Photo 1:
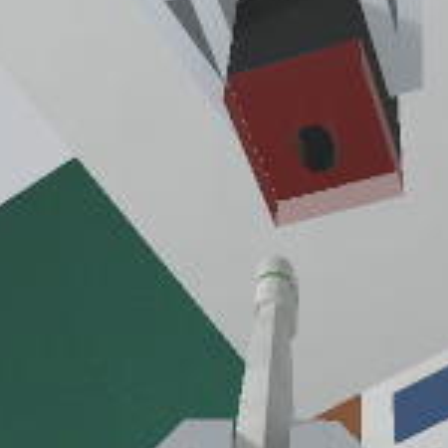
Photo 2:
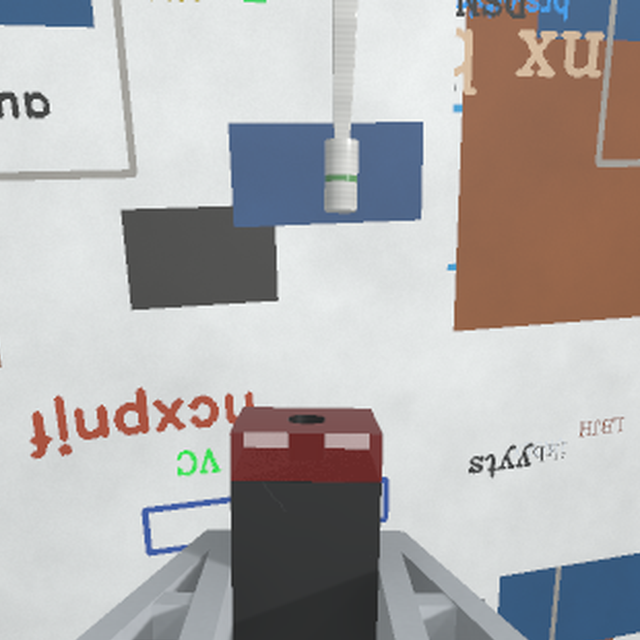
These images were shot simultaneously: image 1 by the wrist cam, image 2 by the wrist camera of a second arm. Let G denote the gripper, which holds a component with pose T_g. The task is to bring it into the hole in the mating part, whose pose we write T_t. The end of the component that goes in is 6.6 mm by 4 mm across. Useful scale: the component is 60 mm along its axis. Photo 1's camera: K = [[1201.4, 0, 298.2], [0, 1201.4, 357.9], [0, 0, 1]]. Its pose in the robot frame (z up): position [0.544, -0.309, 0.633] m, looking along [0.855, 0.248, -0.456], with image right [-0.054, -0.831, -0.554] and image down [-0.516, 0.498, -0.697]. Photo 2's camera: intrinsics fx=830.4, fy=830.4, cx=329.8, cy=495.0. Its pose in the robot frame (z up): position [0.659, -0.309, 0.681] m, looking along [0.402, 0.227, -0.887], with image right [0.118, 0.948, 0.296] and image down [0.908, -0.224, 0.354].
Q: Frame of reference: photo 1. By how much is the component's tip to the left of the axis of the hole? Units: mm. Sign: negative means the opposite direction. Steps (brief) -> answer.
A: Tip at (279, 276), hole at (316, 149)
Gap along the axis ≈ 26.2 mm
Pushed straight in, it lands at (287, 153)
Its miss has a component of 28.7 px left
Scale that way ≈ 7.54 px/mm
Offset = 28.7 / 7.54 = 3.8 mm
=> 3.8

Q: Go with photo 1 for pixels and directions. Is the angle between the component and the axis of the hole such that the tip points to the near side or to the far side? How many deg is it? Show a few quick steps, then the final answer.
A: If it were straight, the component would be seen about 39° from end-on
It's seen about 38° from end-on
Its tail end leans 39 - 38 = 1° to the near side, so its tip points to the far side
=> far side, 1 deg

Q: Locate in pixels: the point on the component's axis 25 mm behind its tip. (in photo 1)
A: (267, 429)

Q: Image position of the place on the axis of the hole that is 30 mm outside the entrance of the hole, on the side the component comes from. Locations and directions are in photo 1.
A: (311, 292)

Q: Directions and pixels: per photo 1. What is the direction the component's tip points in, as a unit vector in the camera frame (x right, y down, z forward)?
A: [0.04, -0.67, 0.74]

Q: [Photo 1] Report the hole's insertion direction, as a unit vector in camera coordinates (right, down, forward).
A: [0.03, -0.67, 0.74]

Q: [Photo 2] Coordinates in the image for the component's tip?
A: (340, 211)

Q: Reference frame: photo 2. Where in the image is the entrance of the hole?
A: (306, 419)

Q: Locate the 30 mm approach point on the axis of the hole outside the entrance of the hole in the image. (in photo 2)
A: (309, 178)

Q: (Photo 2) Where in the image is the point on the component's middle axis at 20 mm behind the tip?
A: (344, 32)

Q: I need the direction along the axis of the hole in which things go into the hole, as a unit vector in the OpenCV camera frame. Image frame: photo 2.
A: [-0.02, 0.97, 0.25]

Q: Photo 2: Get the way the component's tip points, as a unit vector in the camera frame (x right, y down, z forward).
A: [-0.02, 0.97, 0.26]

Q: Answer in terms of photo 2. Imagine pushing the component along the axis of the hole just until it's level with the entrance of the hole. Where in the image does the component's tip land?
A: (336, 420)
